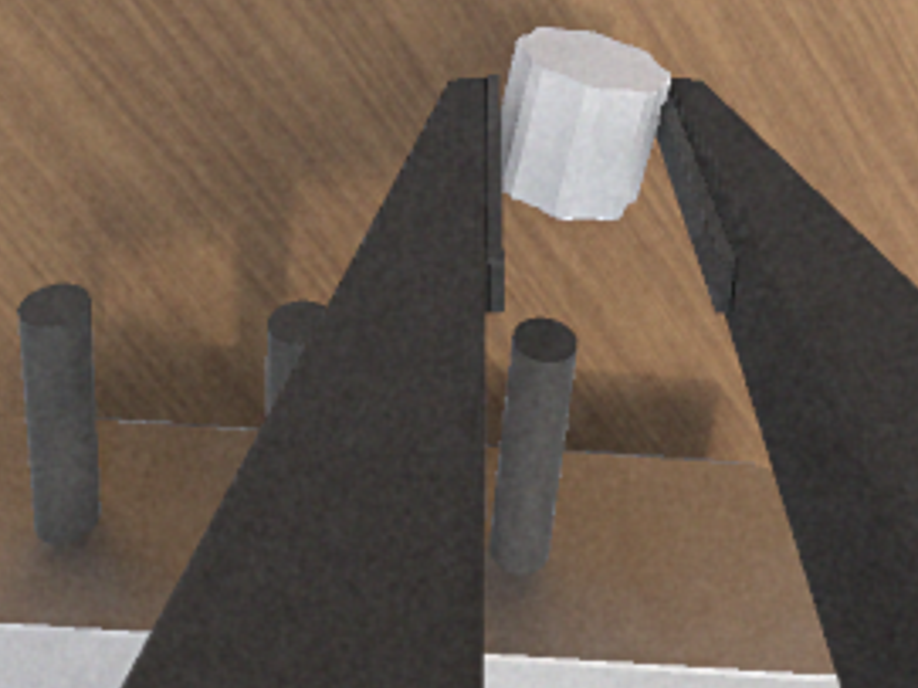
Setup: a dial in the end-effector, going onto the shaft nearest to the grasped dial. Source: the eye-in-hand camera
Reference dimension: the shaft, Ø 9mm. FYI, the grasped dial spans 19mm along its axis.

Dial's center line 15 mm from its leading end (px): [587, 82]
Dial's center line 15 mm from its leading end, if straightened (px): [573, 81]
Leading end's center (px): [561, 180]
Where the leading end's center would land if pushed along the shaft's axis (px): [546, 302]
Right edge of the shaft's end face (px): [577, 344]
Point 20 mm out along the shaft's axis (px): [561, 211]
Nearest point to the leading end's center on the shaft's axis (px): [561, 211]
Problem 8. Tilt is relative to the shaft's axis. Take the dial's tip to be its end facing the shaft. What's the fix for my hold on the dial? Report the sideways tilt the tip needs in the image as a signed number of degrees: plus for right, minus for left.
6.9°
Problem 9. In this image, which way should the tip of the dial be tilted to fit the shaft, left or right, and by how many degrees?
Right, 6.9 degrees
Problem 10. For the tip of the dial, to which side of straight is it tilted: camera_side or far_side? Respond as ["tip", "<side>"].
["tip", "camera_side"]
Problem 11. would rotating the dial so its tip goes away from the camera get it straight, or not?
yes
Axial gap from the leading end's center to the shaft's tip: 20.0 mm
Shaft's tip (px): [545, 339]
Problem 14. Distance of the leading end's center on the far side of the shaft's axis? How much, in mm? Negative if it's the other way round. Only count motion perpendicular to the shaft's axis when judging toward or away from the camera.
7.8
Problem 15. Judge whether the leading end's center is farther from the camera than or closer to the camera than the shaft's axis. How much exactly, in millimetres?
Farther, 7.8 mm
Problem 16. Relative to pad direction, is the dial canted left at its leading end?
Yes
